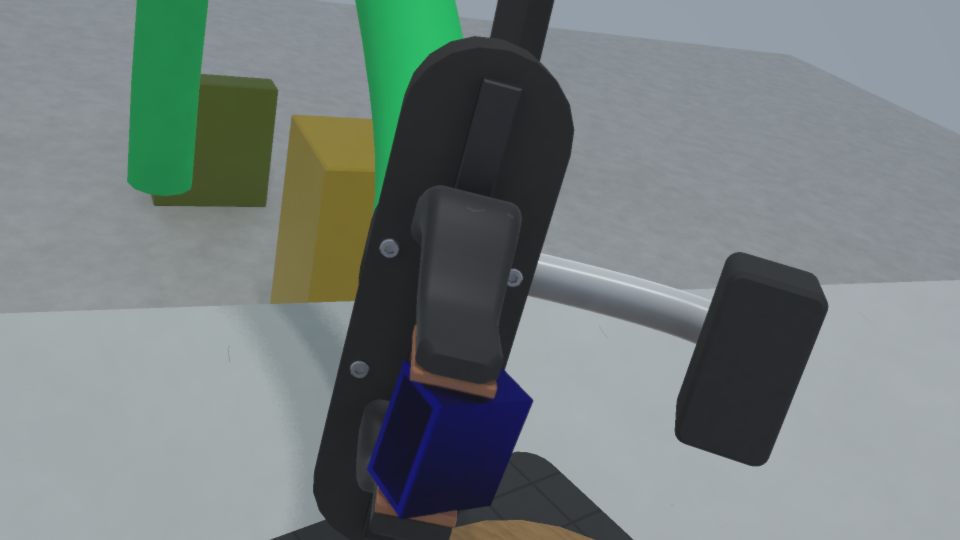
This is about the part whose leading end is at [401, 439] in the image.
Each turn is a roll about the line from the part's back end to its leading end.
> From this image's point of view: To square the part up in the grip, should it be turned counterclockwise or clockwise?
counterclockwise

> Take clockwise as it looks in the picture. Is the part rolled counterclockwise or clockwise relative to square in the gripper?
clockwise

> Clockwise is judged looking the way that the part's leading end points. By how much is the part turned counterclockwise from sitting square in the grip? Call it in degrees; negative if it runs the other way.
+4
